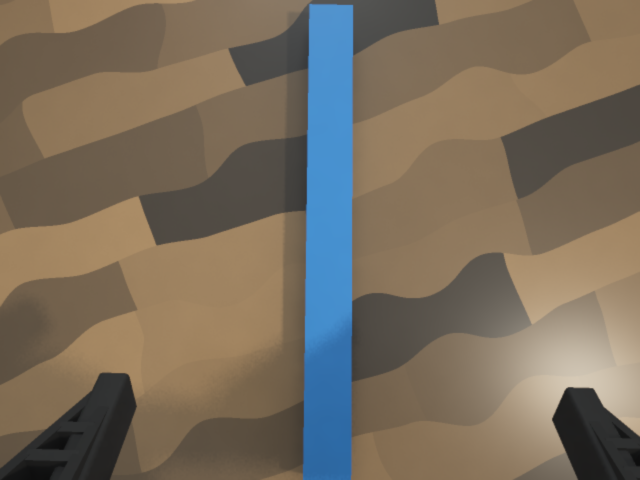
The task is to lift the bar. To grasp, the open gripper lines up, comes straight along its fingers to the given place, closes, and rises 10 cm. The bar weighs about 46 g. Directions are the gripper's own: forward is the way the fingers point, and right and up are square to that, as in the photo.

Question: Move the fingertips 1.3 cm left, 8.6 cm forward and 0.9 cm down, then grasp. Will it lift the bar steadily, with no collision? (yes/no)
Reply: yes

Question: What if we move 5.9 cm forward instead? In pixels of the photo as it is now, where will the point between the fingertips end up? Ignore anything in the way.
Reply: [340, 260]

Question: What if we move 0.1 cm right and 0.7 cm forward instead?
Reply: [350, 374]

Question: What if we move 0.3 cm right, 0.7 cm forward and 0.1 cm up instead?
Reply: [356, 373]

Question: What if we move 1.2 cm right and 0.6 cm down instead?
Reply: [390, 413]
